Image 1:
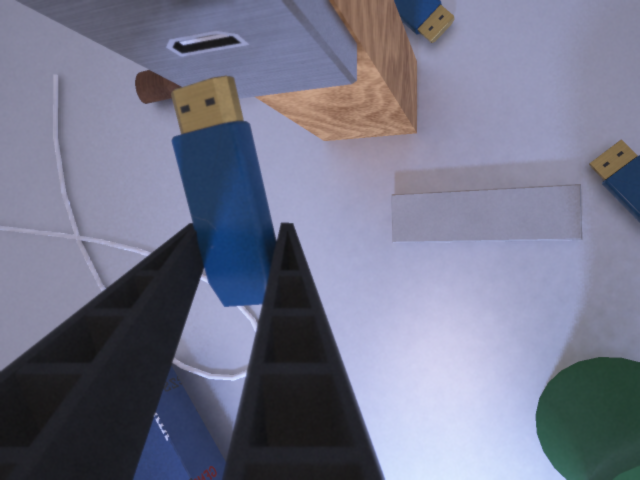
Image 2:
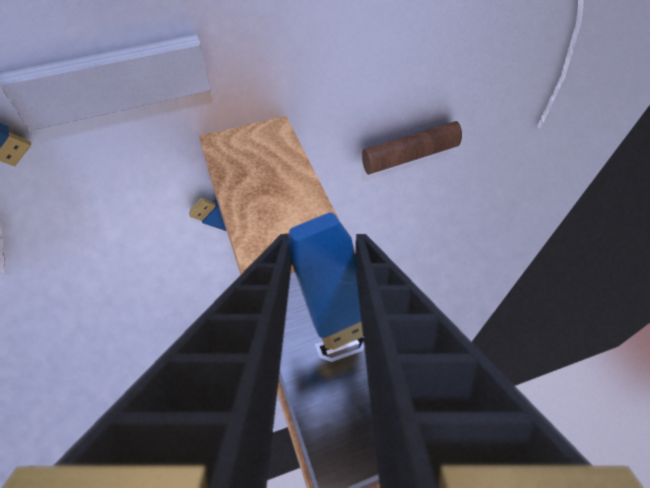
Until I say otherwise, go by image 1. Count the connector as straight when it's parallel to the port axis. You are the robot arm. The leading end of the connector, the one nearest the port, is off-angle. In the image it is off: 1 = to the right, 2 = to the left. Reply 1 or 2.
2
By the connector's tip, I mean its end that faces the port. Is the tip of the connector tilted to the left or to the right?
The tip is tilted to the left.
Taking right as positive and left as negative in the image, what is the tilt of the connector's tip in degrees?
-14°
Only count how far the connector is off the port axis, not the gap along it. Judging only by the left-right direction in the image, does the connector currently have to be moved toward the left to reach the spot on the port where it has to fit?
No
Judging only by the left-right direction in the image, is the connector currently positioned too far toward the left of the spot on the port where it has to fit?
Yes
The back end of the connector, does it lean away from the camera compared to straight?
Yes
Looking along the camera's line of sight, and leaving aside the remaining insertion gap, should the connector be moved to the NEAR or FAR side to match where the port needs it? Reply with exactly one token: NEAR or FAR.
FAR
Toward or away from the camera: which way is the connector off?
Toward the camera
